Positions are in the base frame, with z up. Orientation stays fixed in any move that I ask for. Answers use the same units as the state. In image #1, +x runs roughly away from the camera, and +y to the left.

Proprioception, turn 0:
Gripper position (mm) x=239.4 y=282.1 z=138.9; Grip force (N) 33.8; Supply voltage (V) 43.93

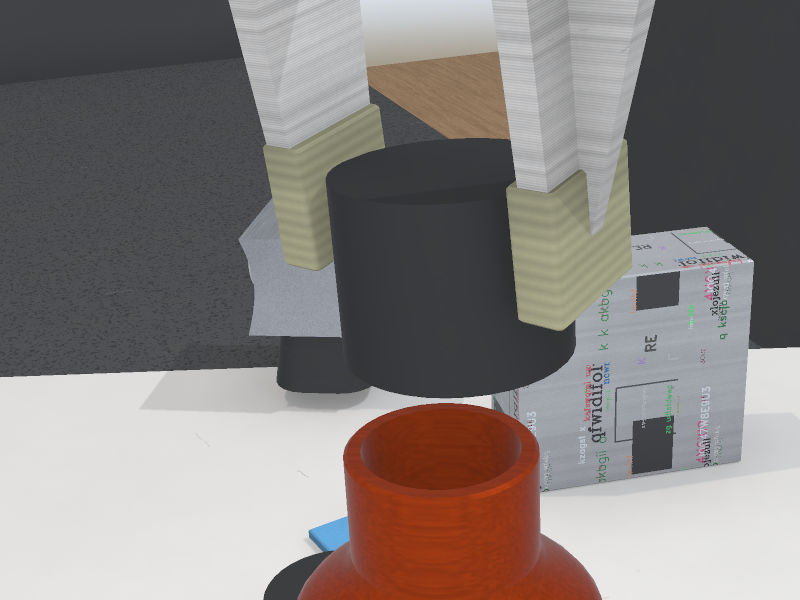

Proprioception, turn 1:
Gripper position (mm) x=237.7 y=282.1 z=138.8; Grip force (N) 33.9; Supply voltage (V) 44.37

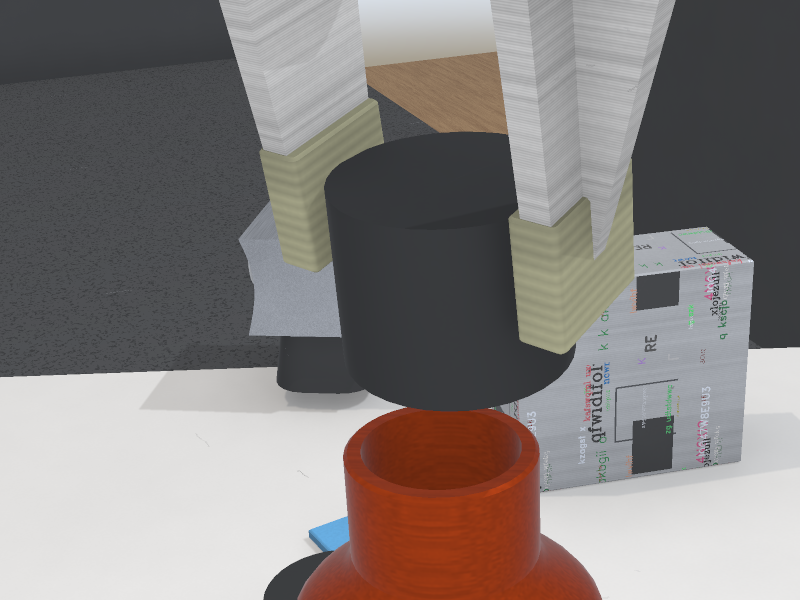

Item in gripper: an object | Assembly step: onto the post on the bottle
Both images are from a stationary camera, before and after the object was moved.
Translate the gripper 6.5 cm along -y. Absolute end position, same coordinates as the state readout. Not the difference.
x=237.7 y=217.1 z=138.8
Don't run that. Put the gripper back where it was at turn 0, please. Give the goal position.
x=239.4 y=282.1 z=138.9
